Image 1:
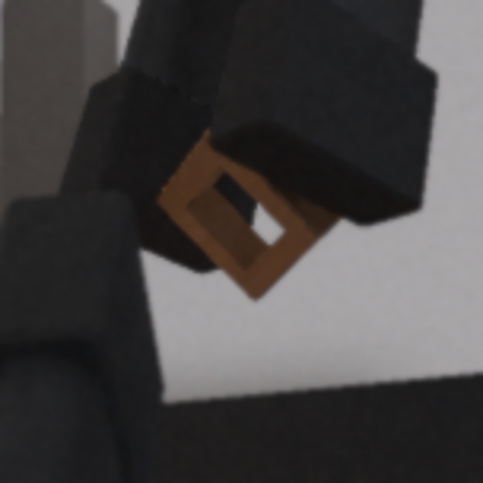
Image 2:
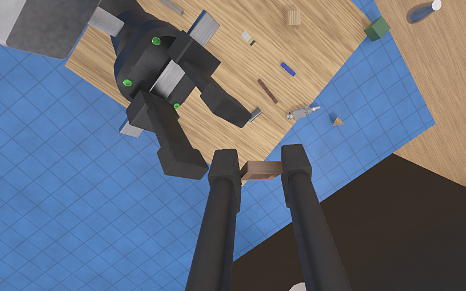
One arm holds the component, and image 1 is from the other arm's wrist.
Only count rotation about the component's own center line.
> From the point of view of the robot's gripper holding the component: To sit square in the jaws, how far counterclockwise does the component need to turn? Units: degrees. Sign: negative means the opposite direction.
19.1
